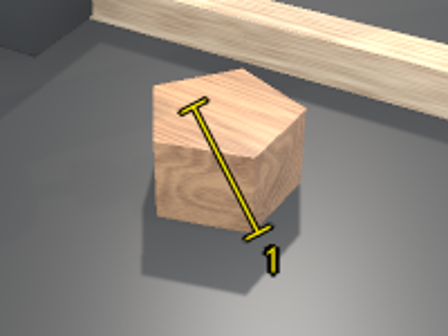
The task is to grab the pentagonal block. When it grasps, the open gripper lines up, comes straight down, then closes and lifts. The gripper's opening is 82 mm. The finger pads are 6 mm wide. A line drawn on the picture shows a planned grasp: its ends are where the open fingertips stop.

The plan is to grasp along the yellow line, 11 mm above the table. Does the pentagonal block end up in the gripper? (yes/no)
yes
